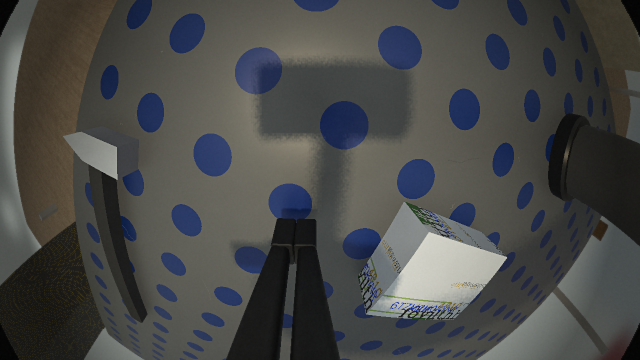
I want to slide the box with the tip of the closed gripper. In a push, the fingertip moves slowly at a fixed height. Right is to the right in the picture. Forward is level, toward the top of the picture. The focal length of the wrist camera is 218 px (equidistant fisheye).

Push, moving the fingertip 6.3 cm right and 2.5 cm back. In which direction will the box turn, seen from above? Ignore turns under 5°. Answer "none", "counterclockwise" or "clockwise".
none
